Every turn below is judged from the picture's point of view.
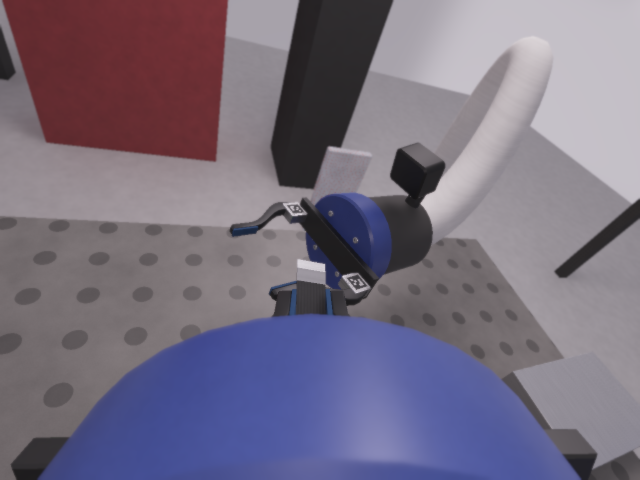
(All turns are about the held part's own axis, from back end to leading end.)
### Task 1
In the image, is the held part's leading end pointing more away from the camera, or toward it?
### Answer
away
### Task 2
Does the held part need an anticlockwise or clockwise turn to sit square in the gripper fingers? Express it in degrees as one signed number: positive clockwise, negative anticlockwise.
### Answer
-19
